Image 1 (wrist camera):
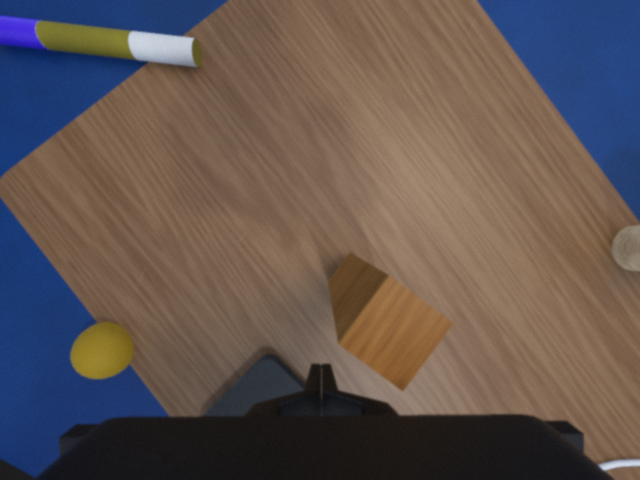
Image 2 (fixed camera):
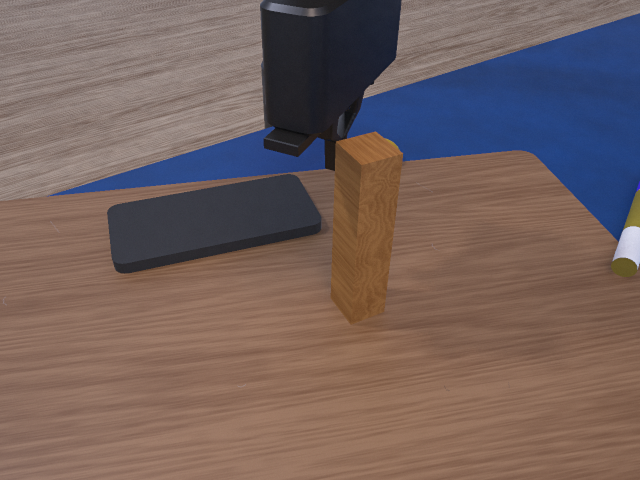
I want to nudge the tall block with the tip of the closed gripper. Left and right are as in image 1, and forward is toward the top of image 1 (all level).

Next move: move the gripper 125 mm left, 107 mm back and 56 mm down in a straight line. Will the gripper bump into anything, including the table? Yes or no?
No
